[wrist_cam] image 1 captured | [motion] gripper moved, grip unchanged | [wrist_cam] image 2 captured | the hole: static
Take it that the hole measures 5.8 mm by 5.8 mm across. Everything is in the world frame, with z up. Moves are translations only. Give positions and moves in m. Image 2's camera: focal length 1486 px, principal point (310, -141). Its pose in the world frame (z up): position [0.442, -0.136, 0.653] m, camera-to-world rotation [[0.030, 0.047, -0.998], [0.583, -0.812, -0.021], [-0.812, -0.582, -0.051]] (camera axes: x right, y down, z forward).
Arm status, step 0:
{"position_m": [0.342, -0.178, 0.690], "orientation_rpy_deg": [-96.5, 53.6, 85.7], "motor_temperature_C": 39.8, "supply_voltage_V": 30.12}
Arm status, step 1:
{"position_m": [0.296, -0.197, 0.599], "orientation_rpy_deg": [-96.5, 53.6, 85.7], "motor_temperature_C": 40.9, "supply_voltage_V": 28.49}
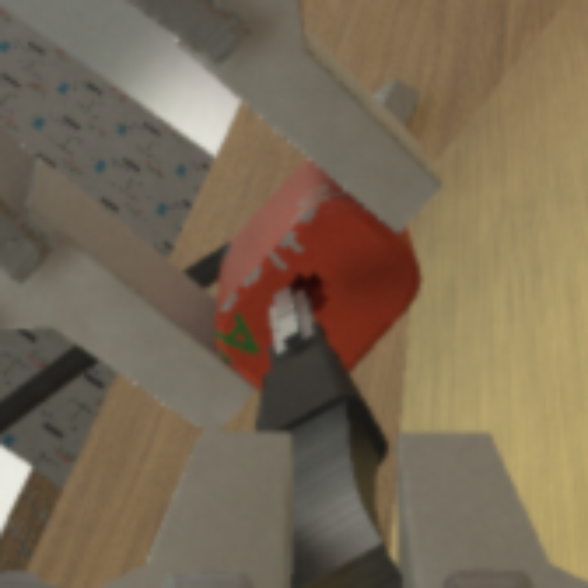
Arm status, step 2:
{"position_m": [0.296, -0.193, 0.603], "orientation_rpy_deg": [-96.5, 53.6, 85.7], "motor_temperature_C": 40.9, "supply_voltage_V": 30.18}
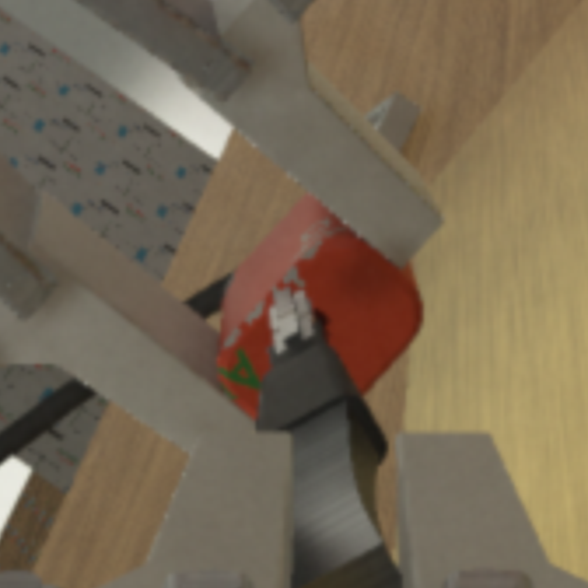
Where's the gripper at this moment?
[0.296, -0.193, 0.603]
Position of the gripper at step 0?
[0.342, -0.178, 0.690]
